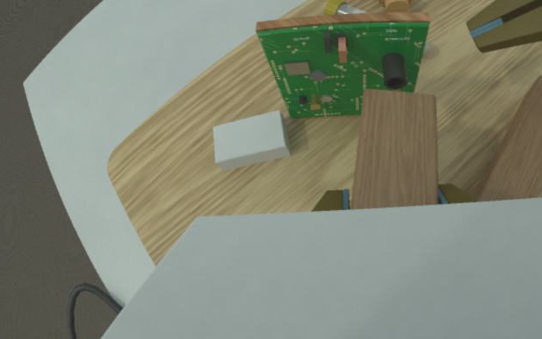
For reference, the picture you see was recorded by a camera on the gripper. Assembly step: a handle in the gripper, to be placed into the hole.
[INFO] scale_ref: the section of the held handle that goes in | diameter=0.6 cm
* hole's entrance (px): [395, 83]
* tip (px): [398, 93]
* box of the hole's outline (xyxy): [387, 78, 403, 87]
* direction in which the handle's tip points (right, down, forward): [0.13, -0.89, 0.45]
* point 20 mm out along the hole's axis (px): [399, 124]
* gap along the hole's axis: 3.3 mm
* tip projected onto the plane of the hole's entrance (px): [397, 87]

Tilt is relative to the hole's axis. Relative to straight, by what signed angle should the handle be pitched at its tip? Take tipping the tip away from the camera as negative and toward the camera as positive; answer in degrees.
+12°

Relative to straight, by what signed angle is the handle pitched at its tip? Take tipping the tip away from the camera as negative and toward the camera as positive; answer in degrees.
-12°

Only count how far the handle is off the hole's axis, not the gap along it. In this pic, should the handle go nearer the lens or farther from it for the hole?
Nearer

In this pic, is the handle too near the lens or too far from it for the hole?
Too far

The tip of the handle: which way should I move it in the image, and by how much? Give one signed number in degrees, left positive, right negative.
6°

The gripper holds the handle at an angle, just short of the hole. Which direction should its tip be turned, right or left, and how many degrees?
Left, 6 degrees
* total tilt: 14°
